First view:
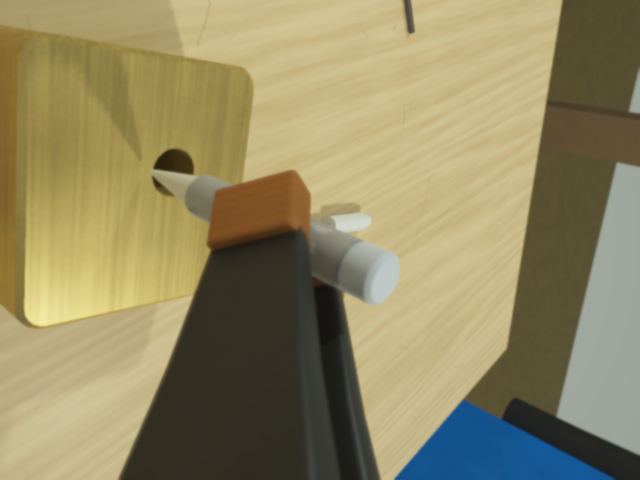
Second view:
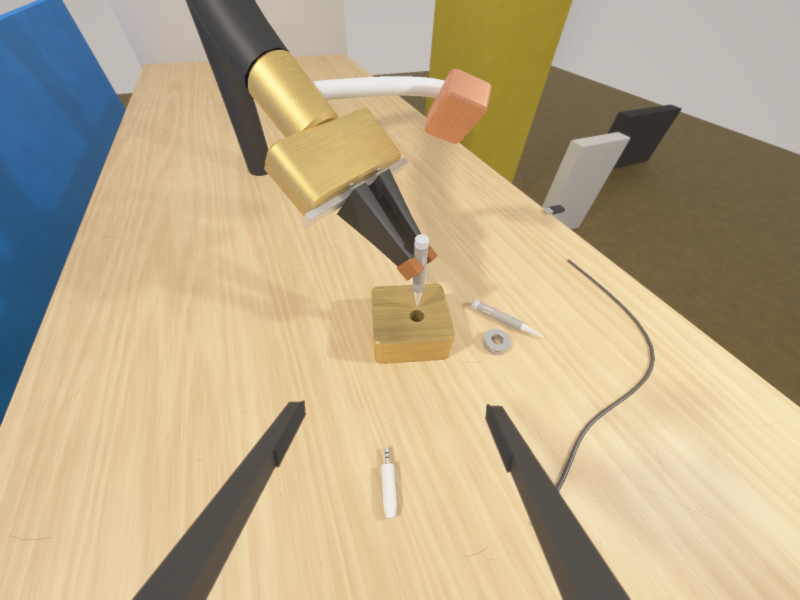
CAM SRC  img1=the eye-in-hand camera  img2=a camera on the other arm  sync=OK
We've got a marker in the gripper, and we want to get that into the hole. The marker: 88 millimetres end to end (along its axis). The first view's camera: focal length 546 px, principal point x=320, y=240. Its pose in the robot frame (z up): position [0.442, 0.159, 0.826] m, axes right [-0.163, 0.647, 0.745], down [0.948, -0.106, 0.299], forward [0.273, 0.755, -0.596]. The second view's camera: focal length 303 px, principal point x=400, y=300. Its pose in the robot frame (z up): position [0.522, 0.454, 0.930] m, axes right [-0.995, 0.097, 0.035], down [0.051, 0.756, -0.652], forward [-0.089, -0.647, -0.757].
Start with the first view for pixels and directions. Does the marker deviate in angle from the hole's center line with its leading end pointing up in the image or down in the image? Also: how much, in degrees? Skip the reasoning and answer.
up, 1.9 degrees

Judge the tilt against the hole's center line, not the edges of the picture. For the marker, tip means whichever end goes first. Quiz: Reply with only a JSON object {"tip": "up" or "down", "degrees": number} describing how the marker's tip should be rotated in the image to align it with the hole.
{"tip": "down", "degrees": 1.9}

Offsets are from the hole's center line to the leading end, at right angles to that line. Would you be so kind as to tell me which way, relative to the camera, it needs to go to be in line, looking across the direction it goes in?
Away from the camera
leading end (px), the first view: x=150, y=171
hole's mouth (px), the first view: x=173, y=172
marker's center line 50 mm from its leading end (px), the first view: x=261, y=222
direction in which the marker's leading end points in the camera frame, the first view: [-0.73, -0.33, 0.60]
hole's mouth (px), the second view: x=416, y=315
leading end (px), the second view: x=417, y=305
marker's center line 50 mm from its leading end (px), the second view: x=419, y=271
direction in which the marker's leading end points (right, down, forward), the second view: [0.00, 0.66, 0.75]
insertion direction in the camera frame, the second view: [-0.03, 0.65, 0.76]
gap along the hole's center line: 3.3 mm
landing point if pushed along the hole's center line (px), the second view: x=416, y=307
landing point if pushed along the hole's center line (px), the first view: x=144, y=168
